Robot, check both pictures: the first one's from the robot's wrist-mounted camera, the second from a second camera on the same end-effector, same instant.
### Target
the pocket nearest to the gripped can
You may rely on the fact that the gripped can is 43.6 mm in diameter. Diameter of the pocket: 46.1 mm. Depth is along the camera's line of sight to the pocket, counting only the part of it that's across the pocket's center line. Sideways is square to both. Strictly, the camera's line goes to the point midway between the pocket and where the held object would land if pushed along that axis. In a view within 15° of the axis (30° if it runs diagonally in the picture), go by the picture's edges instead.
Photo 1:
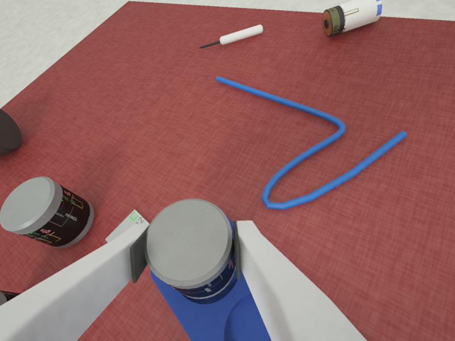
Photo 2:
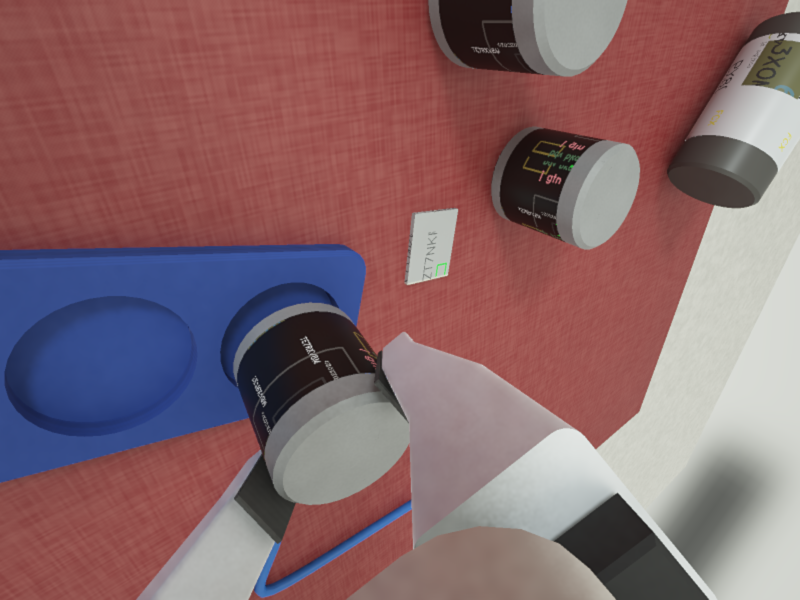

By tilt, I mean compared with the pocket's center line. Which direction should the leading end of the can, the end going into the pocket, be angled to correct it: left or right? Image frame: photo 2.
left
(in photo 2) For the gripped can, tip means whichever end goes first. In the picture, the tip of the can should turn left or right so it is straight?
left
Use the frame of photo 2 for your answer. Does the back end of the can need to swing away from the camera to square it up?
No
